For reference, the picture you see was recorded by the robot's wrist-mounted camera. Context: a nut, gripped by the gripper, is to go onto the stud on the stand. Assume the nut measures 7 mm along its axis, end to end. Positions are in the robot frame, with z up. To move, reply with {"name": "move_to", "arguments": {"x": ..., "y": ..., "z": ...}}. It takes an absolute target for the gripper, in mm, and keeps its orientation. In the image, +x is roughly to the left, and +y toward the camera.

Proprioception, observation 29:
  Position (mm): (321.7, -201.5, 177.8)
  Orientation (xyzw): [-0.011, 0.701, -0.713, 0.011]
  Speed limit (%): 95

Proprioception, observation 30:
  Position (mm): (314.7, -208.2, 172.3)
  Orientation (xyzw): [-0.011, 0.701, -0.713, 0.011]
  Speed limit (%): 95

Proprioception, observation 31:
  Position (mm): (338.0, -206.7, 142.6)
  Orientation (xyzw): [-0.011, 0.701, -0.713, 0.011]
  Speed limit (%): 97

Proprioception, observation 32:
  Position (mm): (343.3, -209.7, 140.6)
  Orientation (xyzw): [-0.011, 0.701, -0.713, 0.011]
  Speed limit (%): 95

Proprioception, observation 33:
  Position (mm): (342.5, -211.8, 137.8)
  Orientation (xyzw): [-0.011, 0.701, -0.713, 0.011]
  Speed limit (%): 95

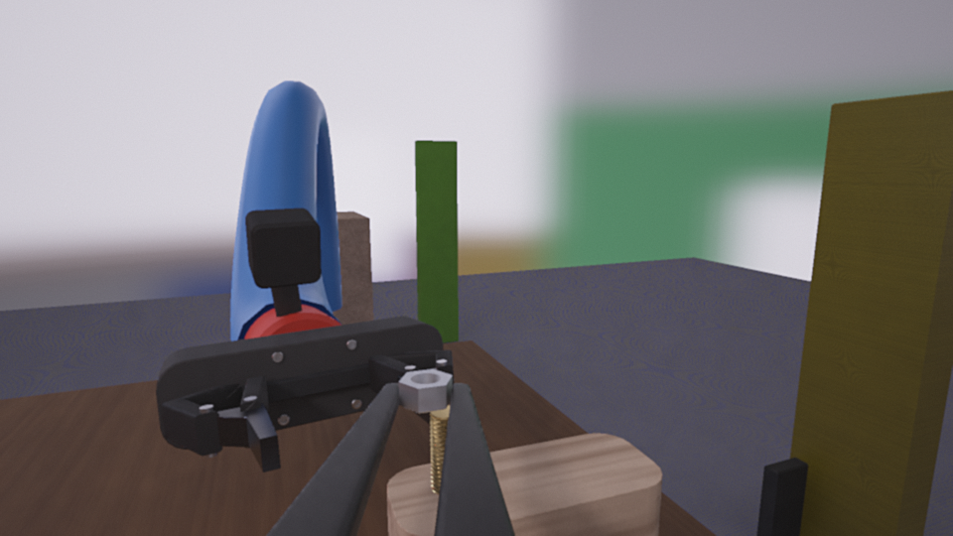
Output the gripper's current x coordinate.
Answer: 342.5
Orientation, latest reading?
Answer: [-0.011, 0.701, -0.713, 0.011]
